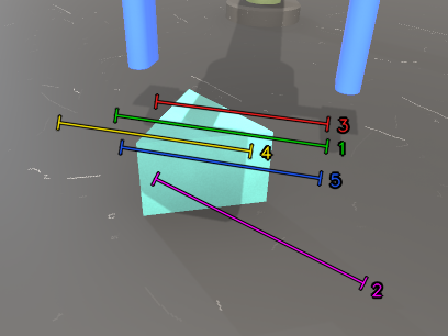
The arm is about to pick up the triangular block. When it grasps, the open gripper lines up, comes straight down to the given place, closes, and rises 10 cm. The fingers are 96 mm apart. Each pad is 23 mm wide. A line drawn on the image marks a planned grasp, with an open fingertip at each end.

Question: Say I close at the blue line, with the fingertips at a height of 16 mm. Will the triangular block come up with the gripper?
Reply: Yes
